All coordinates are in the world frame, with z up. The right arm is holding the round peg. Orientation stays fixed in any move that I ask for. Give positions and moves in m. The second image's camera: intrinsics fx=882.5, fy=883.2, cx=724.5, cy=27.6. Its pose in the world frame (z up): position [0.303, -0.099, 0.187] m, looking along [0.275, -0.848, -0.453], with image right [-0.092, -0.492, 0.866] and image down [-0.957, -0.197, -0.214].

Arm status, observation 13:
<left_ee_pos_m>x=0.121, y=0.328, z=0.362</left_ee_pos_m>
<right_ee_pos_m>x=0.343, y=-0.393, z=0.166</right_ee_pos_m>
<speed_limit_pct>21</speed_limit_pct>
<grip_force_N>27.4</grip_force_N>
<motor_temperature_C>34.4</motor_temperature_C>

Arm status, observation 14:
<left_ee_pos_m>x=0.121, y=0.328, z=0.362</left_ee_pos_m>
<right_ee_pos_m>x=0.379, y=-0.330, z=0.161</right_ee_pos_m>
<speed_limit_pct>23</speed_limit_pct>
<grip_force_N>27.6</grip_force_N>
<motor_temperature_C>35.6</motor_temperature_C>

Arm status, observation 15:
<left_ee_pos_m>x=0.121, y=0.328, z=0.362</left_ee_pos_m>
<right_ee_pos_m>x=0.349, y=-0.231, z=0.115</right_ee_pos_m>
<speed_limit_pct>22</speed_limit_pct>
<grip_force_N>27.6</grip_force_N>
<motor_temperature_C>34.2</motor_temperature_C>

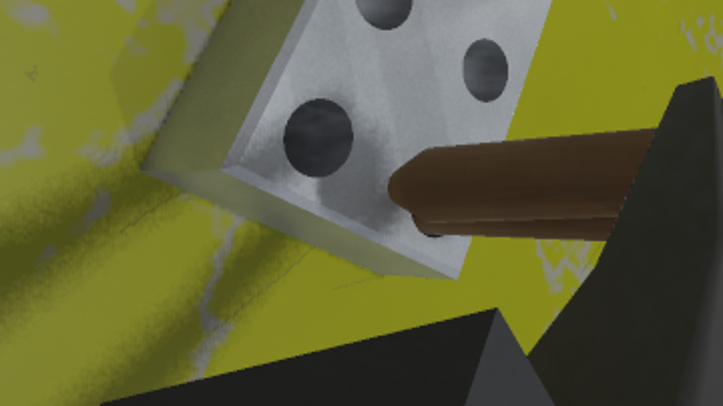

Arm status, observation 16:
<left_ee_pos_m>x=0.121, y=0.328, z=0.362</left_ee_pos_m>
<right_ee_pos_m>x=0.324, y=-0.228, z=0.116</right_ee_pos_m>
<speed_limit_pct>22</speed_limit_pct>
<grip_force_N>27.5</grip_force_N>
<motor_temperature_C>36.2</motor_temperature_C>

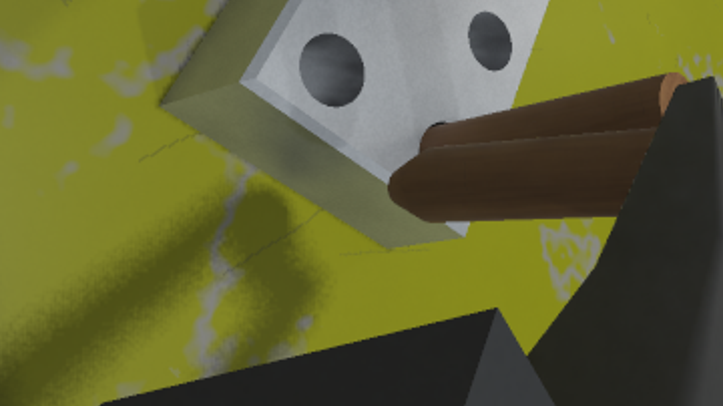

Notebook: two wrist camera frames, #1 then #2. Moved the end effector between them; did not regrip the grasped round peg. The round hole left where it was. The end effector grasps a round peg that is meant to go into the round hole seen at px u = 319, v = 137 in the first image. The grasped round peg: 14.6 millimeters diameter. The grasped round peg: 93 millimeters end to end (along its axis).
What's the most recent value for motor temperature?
36.2 C
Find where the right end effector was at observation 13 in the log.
x=0.343, y=-0.393, z=0.166
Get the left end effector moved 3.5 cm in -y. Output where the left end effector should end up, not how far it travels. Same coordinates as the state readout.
x=0.121, y=0.293, z=0.362
